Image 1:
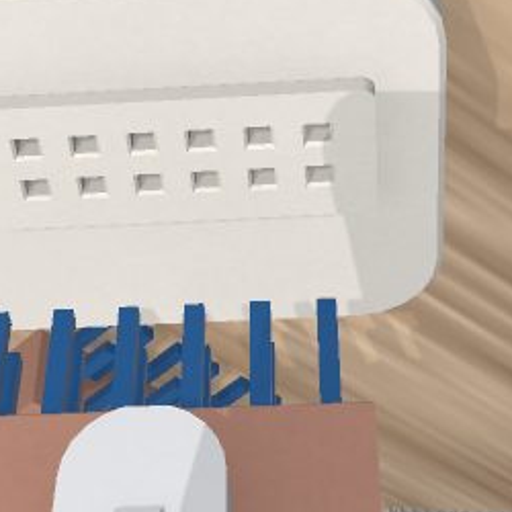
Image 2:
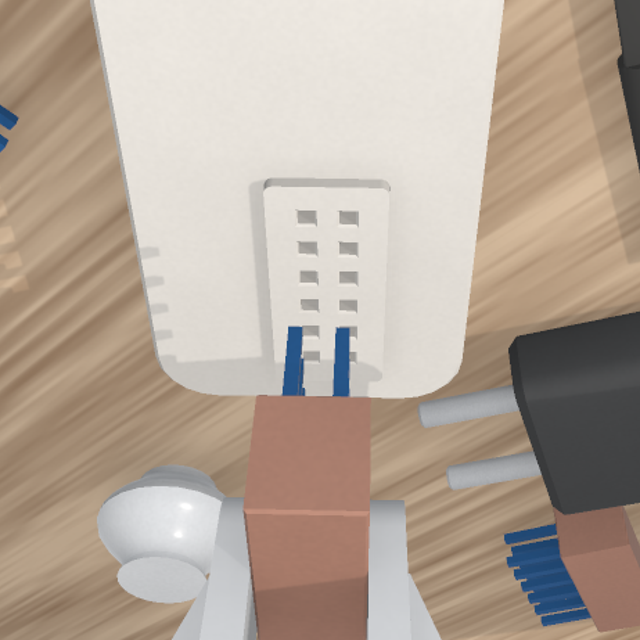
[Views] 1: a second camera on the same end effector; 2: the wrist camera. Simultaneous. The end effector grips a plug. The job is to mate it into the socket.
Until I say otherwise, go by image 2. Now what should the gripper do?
It's lined up and straight, so guide it straight in.

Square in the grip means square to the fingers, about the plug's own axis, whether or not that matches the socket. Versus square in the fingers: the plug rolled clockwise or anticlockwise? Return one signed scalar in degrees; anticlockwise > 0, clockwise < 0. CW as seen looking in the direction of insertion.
0
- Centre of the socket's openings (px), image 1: (174, 163)
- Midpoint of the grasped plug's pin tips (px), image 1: (165, 332)
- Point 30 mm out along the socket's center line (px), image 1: (159, 456)
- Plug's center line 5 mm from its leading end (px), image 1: (163, 384)
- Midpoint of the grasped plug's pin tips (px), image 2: (321, 406)
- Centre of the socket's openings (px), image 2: (327, 292)
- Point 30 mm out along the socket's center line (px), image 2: (317, 491)
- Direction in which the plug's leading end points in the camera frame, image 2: [0.02, -0.66, 0.75]
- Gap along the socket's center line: 18.5 mm
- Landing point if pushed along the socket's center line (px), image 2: (326, 292)
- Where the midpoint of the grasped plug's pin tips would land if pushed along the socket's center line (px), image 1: (175, 164)
